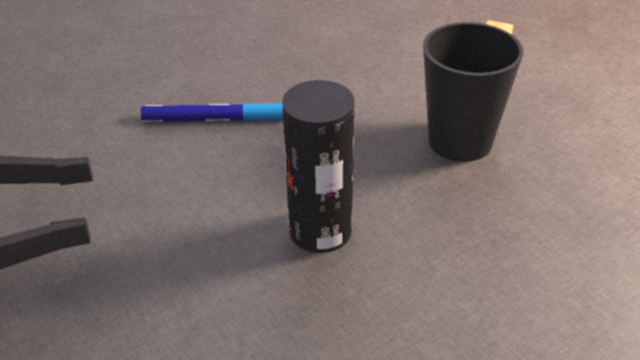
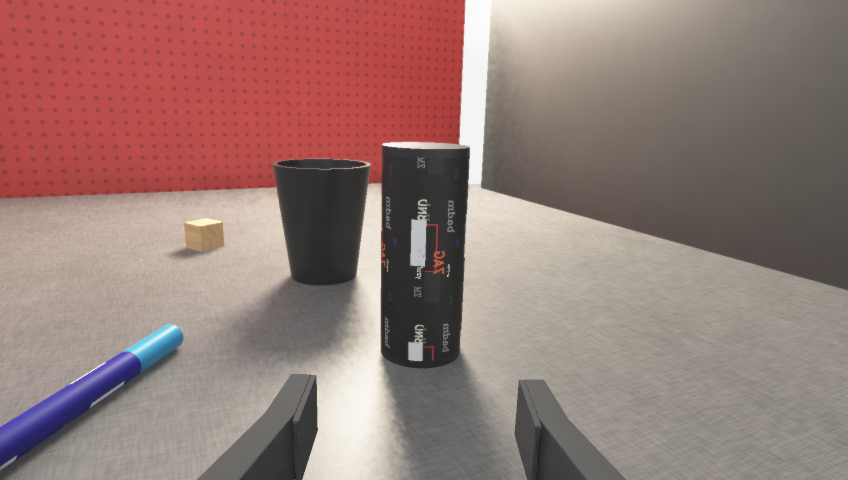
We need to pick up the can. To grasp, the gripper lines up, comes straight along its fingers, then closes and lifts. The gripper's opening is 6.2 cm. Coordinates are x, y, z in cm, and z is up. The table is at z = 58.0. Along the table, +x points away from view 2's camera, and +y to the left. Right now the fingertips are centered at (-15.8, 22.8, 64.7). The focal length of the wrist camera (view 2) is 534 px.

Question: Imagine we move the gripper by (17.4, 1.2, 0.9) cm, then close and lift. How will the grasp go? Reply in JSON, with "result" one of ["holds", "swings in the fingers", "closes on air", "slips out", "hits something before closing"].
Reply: {"result": "hits something before closing"}

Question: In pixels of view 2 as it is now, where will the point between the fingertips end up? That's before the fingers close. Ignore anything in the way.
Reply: (401, 239)

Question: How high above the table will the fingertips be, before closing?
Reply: 7.6 cm

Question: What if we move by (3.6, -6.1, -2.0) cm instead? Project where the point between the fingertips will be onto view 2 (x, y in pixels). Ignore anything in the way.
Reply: (573, 403)

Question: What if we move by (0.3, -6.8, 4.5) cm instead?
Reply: (649, 271)

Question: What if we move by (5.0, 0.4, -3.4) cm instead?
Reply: (405, 411)
